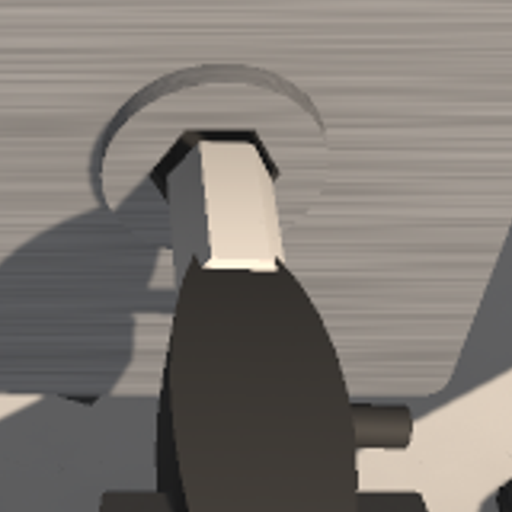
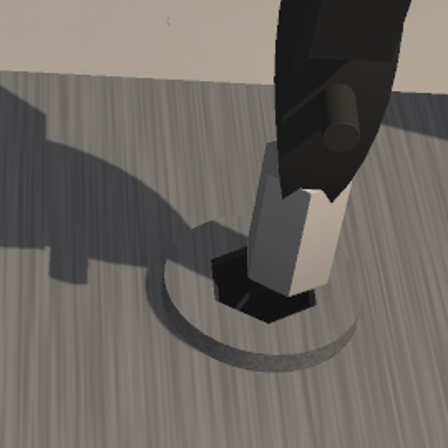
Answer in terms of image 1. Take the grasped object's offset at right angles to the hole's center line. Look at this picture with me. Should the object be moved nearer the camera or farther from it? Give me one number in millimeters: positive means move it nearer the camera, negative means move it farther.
-3 mm
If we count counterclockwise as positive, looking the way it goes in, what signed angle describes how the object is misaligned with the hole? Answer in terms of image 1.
-3°
